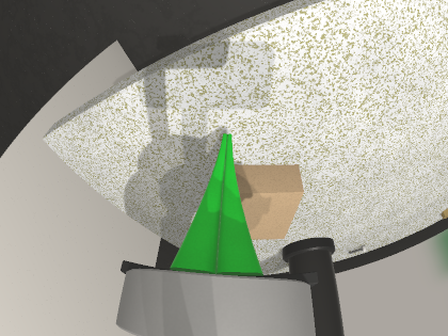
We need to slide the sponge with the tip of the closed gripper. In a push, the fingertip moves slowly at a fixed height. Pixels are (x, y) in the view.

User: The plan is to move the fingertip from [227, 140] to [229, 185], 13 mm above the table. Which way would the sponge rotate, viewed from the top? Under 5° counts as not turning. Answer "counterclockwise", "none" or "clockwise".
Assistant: counterclockwise
